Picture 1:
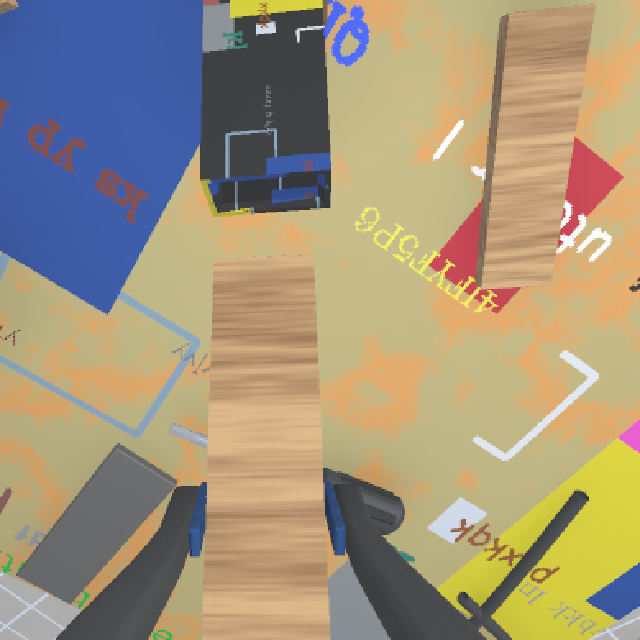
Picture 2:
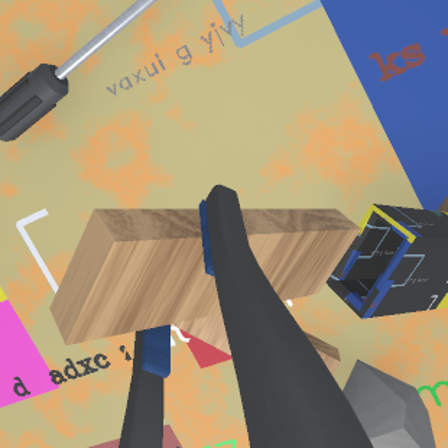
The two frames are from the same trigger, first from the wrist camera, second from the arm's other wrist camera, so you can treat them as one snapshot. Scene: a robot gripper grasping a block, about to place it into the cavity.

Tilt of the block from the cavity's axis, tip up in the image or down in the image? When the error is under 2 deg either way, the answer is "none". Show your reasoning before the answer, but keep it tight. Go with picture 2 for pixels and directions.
Tip at [327, 251]
50 mm back along its center line: [203, 264]
If it were straight, that would be at [192, 250]
The difference has a component of 14.4 px down in the image
At about 4.79 px/mm, that's 14.4 / 4.79 = 3.0 mm
Its back end leans asin(3.0 / 50) = 3° that way, so its tip points up in the image
Answer: up
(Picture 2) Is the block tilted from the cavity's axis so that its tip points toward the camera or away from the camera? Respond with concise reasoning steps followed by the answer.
If it were straight, the block would be seen about 35° from end-on
It's seen about 31° from end-on
Its back end leans 35 - 31 = 4° toward the camera, so its tip points away from the camera
Answer: away
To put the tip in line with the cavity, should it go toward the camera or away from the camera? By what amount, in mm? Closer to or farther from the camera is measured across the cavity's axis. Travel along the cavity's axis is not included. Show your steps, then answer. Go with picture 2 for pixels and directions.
Picture 2: tip at [327, 251], cavity at [366, 260]
Picture 1: tip at [264, 266], cavity at [268, 194]
Let g be the gap along the axis, d the offset away from picture 2's camera, and s the offset downward in picture 2
s ≈ -2.5 mm
In picture 2 it looks 9.8 mm out along the axis: 0.51 g + 0.86 d + 0.01 s = 9.8
In picture 1 it looks 16.1 mm out along the axis: 0.83 g + 0.39 d - 0.4 s = 16.1
Solving: g = 17.8 mm, d = 0.9 mm
Answer: toward, 0.9 mm
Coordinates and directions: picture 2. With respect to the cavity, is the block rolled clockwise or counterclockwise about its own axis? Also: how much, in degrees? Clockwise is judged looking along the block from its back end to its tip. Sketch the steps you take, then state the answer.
Across its tip, its midline runs from [316, 241] to [339, 262]
Matched to the cavity, that would run from [316, 241] to [339, 261]
So it's rolled about 1° clockwise
Answer: clockwise, 1 deg
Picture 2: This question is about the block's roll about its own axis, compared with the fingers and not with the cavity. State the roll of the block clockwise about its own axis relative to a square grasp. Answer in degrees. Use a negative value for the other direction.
-5
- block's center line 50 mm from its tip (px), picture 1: [266, 475]
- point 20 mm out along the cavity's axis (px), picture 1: [269, 269]
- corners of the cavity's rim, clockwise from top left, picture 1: [215, 186], [318, 178], [318, 202], [222, 209]
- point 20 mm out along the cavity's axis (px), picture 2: [326, 260]
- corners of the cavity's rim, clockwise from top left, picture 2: [374, 217], [401, 238], [358, 303], [335, 280]
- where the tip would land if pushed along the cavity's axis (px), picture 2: [362, 251]
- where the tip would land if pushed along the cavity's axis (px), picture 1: [263, 200]
